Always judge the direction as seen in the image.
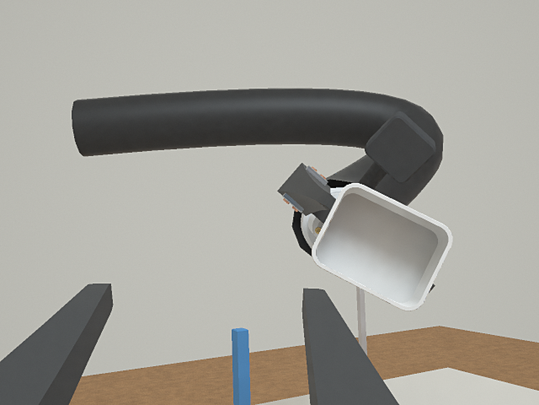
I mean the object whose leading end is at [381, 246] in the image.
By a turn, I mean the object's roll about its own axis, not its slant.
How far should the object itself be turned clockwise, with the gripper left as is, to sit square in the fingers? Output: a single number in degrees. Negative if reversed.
14
